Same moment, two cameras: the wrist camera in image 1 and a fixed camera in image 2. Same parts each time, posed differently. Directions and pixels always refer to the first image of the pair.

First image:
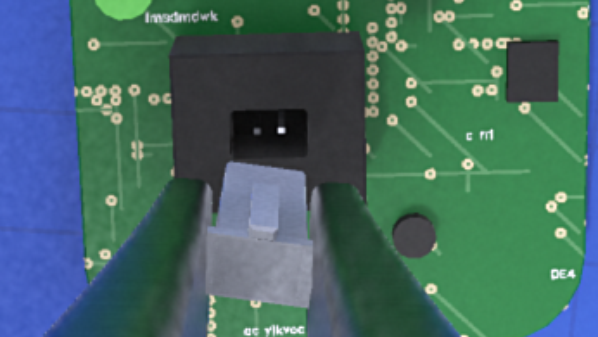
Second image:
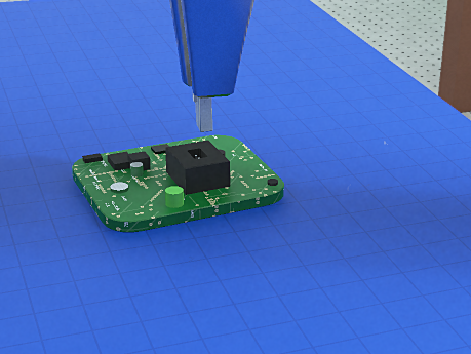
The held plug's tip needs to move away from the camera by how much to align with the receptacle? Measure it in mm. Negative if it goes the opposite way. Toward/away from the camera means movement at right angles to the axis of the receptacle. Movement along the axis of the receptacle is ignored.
-3.3
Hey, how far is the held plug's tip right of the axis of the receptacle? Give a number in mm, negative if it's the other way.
-0.5
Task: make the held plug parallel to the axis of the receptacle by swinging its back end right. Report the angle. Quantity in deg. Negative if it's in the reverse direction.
0.5
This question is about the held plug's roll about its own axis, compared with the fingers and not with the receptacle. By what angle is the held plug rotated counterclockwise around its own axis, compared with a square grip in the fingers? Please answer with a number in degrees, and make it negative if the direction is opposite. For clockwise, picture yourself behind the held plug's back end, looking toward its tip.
-6.2
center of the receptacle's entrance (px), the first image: [269, 134]

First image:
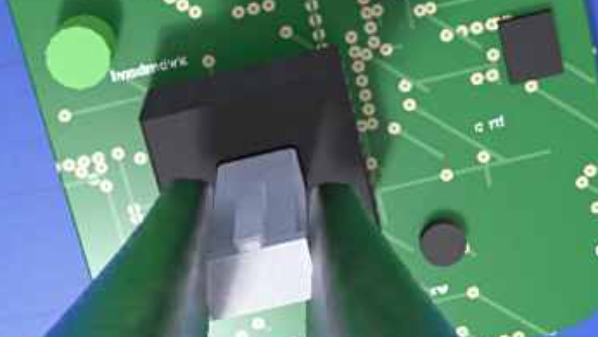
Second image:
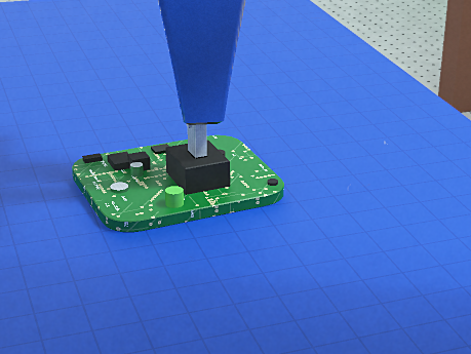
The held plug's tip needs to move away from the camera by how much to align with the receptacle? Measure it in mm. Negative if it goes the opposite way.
0.0
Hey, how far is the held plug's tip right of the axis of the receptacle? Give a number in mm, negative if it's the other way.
0.0
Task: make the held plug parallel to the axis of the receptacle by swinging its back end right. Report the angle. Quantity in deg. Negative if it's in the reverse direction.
0.0
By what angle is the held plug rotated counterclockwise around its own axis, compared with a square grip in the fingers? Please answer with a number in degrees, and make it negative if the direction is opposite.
15.7
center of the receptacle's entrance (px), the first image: [261, 177]

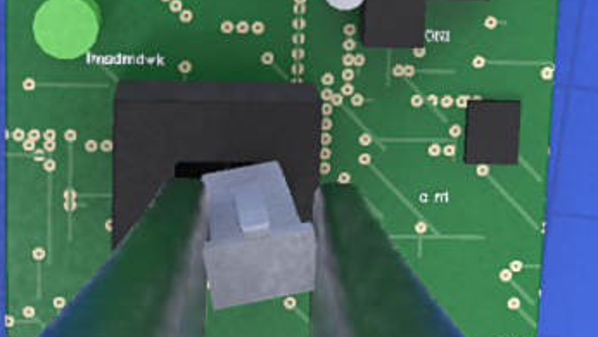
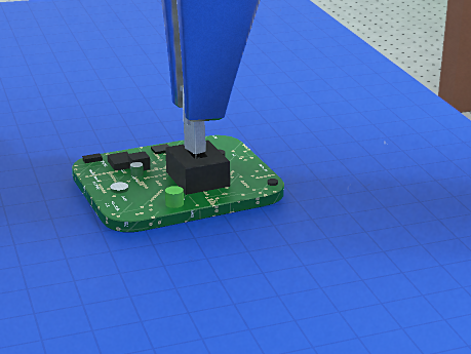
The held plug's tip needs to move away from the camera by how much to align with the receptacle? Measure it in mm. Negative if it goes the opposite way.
-0.6
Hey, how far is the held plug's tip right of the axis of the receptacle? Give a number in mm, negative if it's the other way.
3.0
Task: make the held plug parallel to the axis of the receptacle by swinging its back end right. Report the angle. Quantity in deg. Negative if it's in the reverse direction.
-1.5
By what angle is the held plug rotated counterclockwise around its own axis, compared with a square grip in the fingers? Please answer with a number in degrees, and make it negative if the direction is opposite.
11.6
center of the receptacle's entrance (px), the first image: [216, 187]
